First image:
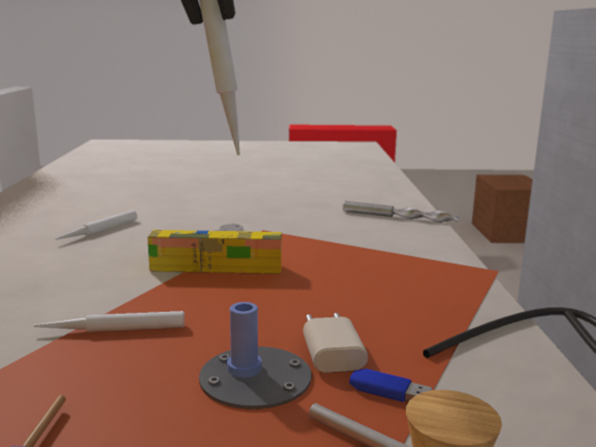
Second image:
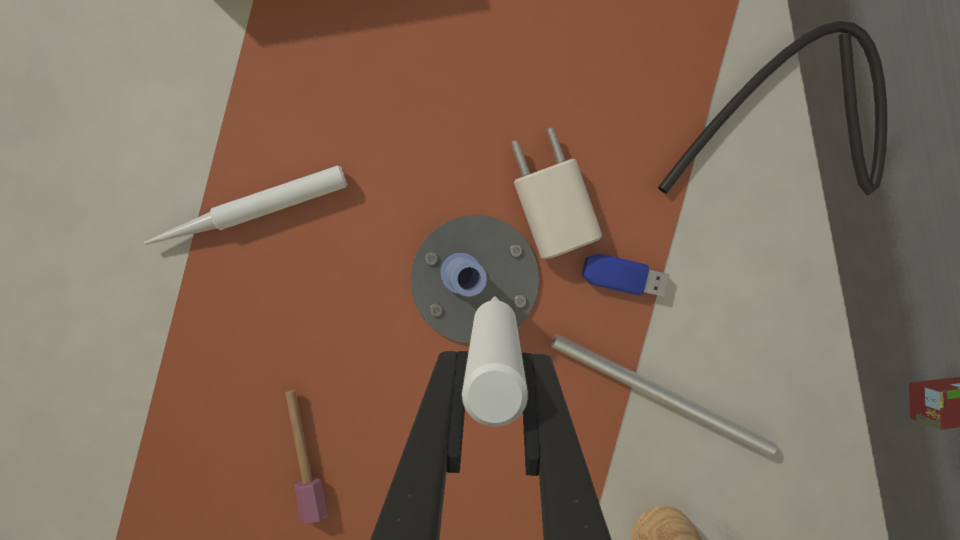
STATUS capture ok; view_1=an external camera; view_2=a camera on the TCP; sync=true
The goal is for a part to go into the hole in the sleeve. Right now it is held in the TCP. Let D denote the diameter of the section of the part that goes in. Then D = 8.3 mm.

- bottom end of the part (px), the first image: (238, 155)
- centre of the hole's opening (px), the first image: (243, 307)
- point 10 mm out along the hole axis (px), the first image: (243, 291)
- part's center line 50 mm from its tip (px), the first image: (221, 59)
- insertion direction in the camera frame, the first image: [-0.01, 0.96, 0.29]
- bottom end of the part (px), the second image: (495, 299)
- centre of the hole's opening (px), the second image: (469, 278)
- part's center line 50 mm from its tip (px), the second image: (494, 334)
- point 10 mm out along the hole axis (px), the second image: (471, 280)
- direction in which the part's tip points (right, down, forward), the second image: [0.03, -0.12, 0.99]
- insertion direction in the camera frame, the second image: [-0.13, -0.07, 0.99]
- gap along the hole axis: 88.3 mm
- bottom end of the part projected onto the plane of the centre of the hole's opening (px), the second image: (464, 277)
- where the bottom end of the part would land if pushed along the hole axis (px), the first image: (240, 306)
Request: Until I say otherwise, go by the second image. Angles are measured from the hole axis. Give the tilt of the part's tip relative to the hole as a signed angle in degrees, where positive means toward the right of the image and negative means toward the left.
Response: +8.7°
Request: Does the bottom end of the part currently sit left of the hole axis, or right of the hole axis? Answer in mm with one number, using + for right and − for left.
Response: -2.0
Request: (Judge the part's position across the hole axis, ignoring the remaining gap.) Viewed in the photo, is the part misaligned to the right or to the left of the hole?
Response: Left
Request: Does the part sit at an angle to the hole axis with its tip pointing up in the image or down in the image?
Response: up
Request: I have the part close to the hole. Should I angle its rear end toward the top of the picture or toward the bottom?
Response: Top
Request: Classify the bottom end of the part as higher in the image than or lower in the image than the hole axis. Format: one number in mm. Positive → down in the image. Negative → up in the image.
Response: -0.5
